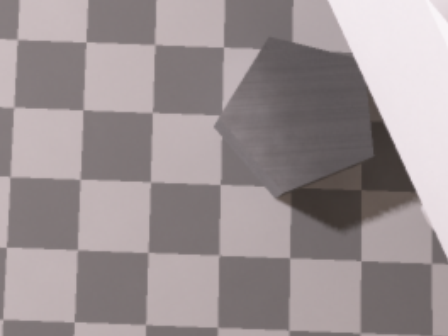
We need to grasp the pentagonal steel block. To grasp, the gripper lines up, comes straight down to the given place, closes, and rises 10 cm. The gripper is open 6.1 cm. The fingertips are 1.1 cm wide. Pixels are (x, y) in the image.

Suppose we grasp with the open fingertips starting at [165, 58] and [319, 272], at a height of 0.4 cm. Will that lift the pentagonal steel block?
Yes
